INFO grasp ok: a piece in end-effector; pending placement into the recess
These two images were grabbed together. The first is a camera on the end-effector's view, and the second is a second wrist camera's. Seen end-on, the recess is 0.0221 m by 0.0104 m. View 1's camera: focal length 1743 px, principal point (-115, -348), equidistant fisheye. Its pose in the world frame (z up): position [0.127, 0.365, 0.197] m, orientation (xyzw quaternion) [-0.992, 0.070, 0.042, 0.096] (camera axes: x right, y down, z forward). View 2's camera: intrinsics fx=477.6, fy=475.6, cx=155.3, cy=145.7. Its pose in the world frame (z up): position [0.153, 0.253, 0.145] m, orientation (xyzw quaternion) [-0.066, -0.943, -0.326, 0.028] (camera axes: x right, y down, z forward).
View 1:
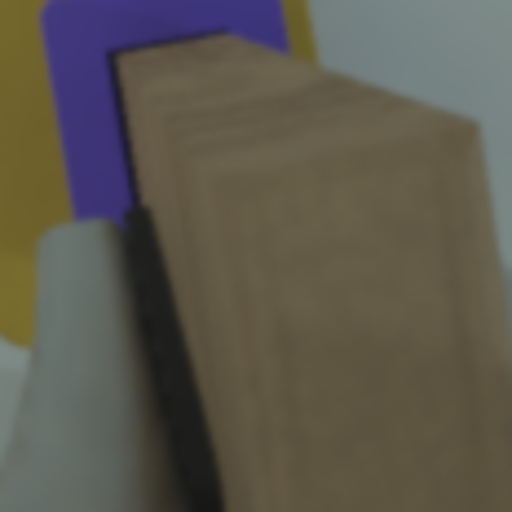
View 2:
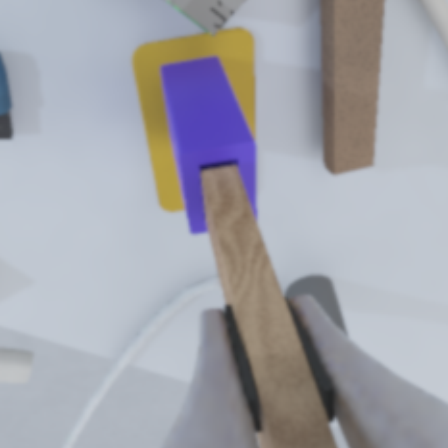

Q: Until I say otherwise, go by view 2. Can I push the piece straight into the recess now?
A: Yes. It's lined up and straight, so push it straight in.

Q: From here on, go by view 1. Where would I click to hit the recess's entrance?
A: (188, 166)

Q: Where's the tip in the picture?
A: (193, 167)

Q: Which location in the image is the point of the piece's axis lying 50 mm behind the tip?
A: (264, 267)

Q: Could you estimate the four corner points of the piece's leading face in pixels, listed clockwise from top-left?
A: (128, 63), (219, 46), (257, 269), (166, 286)

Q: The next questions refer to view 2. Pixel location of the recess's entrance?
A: (220, 191)

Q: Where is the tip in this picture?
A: (220, 194)

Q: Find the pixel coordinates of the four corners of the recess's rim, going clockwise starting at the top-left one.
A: (199, 165), (238, 158), (240, 215), (205, 221)

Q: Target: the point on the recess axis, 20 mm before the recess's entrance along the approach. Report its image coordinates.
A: (237, 247)

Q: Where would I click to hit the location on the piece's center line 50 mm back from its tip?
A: (272, 372)

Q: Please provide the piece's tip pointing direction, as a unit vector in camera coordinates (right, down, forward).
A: [-0.10, -0.61, 0.79]

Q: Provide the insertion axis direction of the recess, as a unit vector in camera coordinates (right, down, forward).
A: [-0.10, -0.61, 0.79]

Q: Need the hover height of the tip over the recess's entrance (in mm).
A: 1.1 mm

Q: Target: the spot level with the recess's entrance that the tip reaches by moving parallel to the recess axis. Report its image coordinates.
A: (219, 192)

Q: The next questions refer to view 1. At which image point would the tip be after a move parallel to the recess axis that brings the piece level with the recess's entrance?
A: (192, 165)
